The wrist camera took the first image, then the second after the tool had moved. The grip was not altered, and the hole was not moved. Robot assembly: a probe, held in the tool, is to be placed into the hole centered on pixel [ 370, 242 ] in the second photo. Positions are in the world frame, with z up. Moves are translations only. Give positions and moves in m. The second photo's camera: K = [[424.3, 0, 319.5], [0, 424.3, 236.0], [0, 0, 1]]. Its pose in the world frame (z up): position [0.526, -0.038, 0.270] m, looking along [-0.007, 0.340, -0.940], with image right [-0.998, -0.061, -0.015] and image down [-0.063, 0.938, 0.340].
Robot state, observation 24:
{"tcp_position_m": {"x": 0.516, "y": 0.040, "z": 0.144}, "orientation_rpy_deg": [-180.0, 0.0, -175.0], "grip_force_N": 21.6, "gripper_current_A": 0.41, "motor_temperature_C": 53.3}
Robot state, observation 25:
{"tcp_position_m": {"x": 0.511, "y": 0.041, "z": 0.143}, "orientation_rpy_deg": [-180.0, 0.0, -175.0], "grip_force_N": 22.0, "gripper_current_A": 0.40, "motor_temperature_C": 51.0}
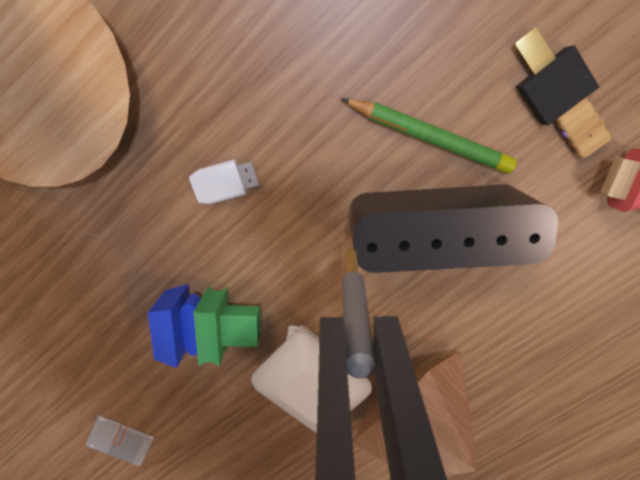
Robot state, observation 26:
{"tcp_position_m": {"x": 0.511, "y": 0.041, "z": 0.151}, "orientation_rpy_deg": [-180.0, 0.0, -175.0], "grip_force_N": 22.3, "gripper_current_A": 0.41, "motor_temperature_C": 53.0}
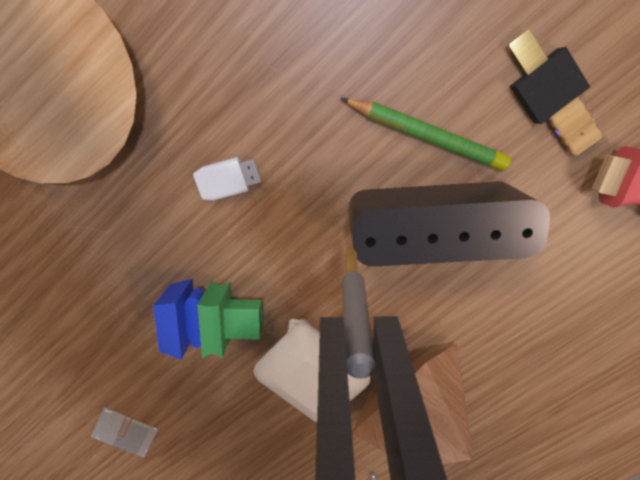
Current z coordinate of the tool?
0.151

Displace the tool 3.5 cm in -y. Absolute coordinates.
{"x": 0.511, "y": 0.006, "z": 0.151}

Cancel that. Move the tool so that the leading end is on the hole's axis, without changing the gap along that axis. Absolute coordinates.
{"x": 0.500, "y": 0.041, "z": 0.151}

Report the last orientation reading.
[-180.0, 0.0, -175.0]
